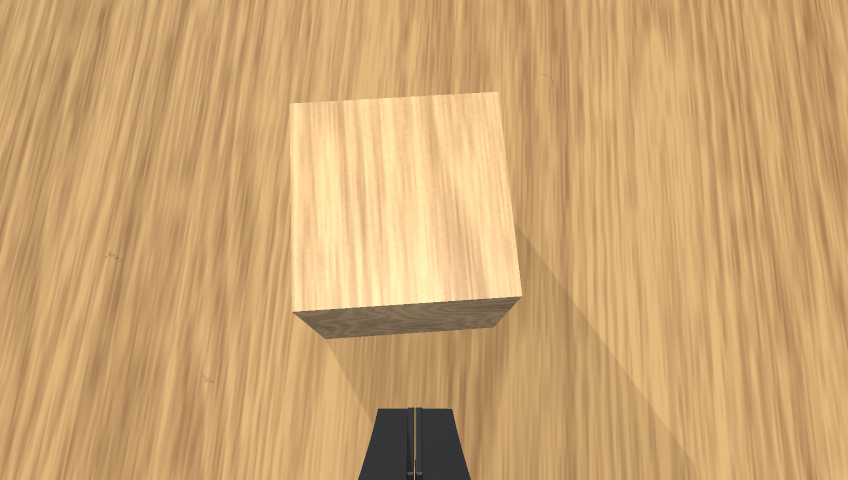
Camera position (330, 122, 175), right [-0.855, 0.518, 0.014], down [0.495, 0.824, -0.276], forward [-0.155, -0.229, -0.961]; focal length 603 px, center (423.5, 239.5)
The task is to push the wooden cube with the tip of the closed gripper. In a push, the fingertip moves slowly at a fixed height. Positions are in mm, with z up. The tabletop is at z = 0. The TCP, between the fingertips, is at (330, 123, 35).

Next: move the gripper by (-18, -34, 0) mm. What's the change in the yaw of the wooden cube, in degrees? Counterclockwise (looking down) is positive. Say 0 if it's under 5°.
0

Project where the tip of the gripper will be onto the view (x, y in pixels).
(404, 252)

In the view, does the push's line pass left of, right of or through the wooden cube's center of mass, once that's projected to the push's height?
Through it

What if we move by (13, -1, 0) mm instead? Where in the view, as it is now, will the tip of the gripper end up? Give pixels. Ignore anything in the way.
(360, 448)

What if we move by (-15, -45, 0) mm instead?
(373, 220)

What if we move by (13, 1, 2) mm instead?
(363, 455)

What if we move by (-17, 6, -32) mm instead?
(480, 402)

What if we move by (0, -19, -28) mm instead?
(379, 357)

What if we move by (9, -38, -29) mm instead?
(317, 316)

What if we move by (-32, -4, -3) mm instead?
(522, 331)
